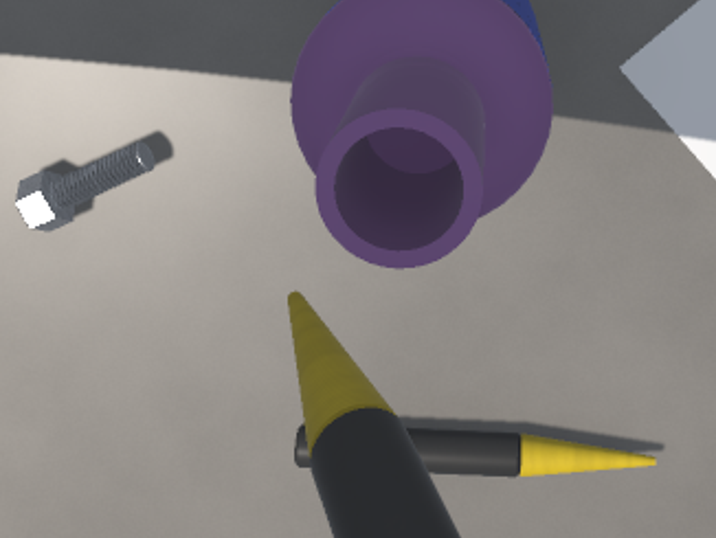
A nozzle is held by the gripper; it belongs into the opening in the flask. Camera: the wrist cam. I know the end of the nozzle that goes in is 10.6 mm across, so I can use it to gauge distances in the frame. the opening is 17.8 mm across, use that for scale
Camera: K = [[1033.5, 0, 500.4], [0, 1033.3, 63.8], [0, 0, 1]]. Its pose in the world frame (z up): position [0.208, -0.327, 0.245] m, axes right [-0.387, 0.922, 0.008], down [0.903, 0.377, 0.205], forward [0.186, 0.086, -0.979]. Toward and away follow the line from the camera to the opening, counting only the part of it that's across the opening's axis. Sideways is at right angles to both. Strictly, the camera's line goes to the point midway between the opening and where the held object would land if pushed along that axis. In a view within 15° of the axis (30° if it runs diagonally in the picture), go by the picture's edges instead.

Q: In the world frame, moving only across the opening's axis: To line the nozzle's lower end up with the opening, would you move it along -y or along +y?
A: +y
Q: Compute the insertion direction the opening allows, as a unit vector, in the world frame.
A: [0.00, 0.00, -1.00]
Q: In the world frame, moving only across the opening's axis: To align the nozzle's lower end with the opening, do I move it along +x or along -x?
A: -x
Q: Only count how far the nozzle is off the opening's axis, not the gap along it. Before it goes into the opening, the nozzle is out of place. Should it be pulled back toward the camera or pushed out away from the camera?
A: Pulled back
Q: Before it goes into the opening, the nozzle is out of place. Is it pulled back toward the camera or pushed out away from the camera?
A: Pushed out
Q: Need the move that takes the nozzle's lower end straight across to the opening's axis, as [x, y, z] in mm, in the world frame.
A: [-19.5, 7.6, 0.0]
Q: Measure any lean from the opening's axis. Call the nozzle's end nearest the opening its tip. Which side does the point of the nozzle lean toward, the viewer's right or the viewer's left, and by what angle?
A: The viewer's left, 22°
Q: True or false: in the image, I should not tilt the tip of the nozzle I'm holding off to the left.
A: True
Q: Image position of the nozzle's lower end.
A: [294, 298]
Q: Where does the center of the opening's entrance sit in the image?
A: [399, 190]
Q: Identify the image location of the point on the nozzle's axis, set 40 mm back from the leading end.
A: [370, 476]
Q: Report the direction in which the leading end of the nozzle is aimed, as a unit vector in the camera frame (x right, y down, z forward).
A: [-0.37, -0.26, 0.89]
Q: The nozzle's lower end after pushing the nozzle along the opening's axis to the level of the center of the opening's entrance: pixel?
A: [297, 292]
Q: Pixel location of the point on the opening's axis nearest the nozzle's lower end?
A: [397, 194]
